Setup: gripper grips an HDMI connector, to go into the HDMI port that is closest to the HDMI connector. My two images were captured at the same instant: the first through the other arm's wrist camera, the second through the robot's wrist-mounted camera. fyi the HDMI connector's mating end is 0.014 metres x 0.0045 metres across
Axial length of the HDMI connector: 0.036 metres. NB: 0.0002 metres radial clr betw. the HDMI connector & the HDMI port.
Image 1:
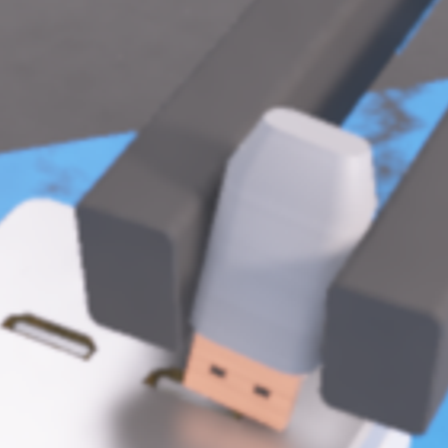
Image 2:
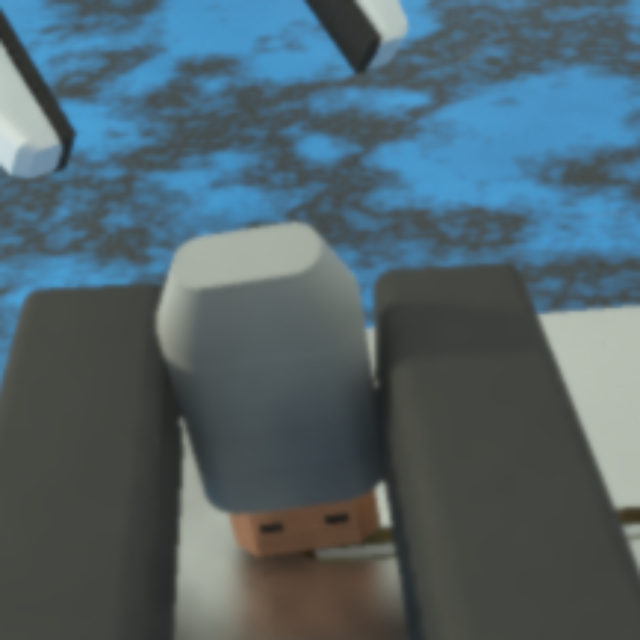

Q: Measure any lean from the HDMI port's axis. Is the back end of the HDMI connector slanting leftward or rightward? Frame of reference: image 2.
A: It slants leftward.
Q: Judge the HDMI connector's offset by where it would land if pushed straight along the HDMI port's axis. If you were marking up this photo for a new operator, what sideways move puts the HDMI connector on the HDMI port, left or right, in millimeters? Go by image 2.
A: Right, 6.2 mm
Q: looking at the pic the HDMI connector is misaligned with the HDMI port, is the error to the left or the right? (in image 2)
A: to the left
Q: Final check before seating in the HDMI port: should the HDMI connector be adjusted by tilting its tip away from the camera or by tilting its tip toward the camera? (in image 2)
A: It should be adjusted by tilting its tip 13° toward the camera.
